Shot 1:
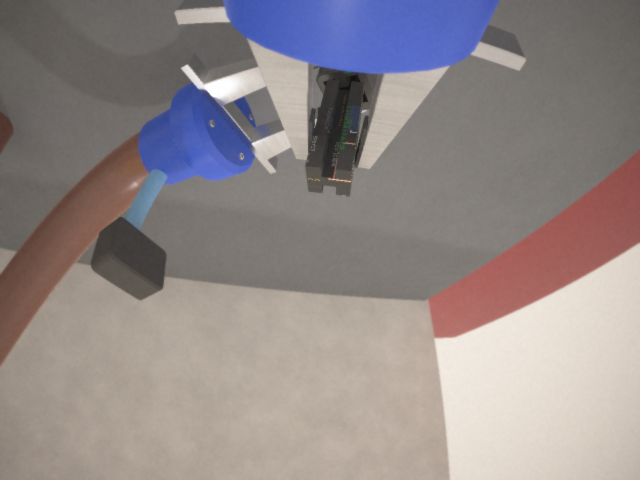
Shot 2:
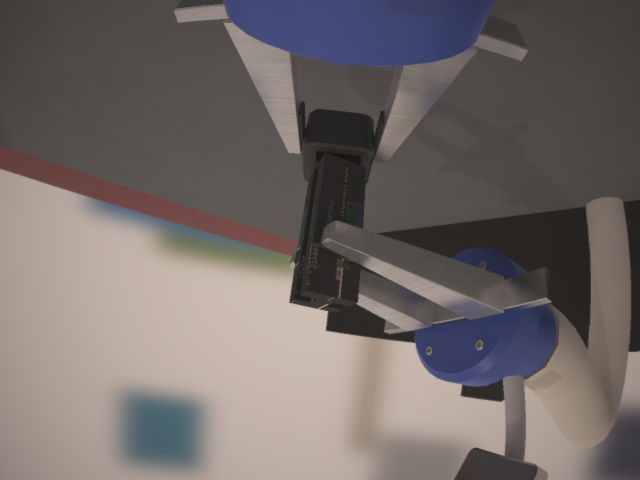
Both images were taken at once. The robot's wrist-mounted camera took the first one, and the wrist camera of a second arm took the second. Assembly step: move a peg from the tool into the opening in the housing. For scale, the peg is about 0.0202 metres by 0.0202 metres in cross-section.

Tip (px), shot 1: x=345, y=94
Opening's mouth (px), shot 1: x=346, y=91
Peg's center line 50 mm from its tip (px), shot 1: x=332, y=160
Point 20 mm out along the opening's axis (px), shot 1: x=341, y=114
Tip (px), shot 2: x=336, y=172
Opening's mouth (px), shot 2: x=337, y=167
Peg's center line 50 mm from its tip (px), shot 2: x=325, y=271
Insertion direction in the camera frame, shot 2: [0.11, -0.89, 0.45]
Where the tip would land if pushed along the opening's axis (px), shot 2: x=337, y=167
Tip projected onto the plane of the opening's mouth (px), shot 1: x=345, y=91
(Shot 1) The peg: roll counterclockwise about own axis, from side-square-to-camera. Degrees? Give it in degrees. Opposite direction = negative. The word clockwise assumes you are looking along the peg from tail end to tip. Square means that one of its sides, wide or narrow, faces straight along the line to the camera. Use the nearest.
7
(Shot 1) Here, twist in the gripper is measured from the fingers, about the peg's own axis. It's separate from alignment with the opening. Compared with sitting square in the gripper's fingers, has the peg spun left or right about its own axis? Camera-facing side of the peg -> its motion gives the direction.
Left
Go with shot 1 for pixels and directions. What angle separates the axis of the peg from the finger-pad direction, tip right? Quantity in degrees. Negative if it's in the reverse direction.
2
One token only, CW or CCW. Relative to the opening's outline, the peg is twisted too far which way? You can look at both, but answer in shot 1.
CW
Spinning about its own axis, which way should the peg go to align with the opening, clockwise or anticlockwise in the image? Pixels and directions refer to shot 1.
It should go anticlockwise.
